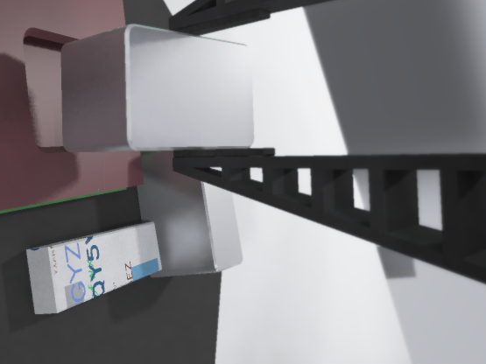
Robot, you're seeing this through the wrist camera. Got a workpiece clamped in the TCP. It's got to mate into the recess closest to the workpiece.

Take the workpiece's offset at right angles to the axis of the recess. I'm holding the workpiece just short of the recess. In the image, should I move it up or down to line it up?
up

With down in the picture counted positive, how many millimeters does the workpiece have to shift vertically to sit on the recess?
-4.7 mm

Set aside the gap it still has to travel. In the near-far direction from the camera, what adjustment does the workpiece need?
Move it farther from the camera.

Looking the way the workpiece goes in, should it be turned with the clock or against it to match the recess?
Against it

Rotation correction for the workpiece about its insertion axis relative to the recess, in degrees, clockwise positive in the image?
-2

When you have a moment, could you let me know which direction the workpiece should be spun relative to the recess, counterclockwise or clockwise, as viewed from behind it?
Counterclockwise

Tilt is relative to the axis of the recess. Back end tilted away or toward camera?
toward
